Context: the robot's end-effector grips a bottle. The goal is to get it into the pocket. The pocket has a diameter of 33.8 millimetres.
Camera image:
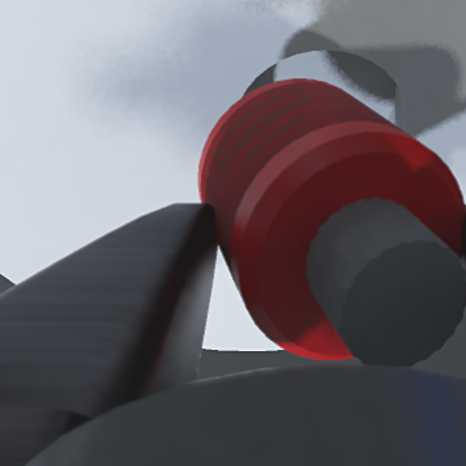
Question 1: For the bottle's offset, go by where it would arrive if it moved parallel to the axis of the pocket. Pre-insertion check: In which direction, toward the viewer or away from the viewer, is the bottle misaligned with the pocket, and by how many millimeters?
Toward the viewer, 2.7 mm
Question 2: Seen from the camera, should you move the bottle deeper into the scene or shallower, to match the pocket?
Deeper
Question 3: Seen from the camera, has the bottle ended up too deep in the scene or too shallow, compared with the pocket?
Too shallow
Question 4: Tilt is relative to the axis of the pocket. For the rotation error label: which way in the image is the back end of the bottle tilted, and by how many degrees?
Right, 16°
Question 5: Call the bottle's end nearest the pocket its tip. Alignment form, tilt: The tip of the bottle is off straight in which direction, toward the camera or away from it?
The tip is off straight by 15° away from the camera.
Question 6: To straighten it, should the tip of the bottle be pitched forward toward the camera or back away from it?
The tip should be pitched forward toward the camera.
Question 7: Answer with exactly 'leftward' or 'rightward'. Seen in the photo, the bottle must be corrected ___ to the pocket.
rightward
